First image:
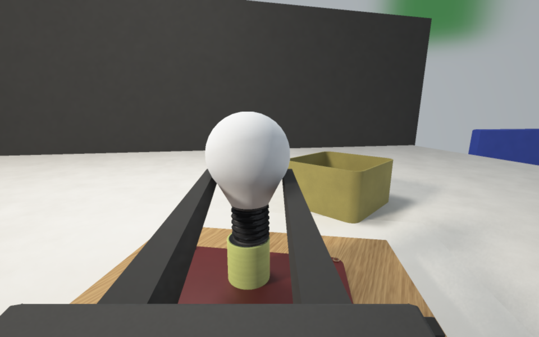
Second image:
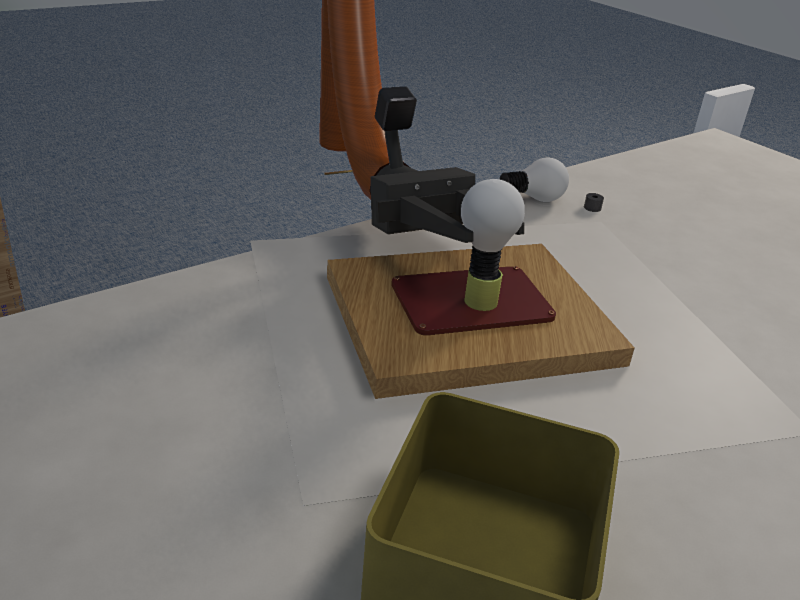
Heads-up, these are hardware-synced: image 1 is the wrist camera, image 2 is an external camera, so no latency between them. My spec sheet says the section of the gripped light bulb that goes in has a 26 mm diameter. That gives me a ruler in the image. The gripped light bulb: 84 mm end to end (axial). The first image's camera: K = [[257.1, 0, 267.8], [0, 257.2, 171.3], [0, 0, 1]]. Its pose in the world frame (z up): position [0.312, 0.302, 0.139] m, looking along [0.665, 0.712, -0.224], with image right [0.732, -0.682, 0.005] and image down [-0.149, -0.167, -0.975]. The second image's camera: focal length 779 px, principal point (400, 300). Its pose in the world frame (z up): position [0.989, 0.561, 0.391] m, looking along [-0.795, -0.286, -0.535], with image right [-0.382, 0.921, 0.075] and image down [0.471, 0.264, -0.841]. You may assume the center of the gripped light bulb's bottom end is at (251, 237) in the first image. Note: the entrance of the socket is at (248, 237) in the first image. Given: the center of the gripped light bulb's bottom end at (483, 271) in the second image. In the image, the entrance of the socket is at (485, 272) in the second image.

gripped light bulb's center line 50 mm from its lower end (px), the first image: (248, 166)
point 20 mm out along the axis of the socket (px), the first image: (248, 210)
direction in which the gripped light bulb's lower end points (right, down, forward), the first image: [0.01, 0.97, 0.25]
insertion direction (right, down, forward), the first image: [0.00, 0.97, 0.22]
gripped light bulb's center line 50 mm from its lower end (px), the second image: (491, 219)
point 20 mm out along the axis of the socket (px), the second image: (488, 252)
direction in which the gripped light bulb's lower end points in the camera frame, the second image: [-0.08, 0.86, 0.51]
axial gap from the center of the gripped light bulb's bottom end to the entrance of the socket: 1 mm
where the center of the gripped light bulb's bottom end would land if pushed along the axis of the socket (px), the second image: (483, 272)
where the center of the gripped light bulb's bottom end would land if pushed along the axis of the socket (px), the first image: (251, 238)
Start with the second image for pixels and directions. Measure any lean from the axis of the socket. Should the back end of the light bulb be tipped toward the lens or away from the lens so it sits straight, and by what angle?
Toward the lens, 1.8°
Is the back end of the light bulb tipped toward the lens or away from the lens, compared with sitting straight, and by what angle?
Away from the lens, 1.8°
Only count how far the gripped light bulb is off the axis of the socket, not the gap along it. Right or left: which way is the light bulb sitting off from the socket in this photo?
left
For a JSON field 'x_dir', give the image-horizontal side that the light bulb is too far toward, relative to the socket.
left
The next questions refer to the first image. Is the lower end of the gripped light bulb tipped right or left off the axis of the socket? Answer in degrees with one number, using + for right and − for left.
1.2
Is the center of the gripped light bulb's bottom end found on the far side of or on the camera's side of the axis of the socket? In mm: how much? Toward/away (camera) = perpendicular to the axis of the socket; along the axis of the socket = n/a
camera's side, 1 mm
